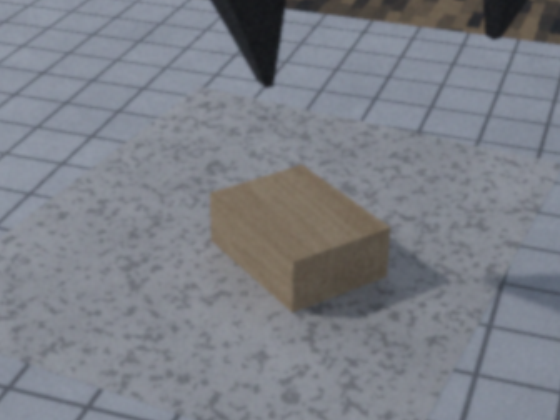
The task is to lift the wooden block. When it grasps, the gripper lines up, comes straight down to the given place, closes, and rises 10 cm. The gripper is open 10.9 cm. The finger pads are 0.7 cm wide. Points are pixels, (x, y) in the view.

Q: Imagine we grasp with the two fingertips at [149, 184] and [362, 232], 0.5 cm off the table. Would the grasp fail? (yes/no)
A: yes
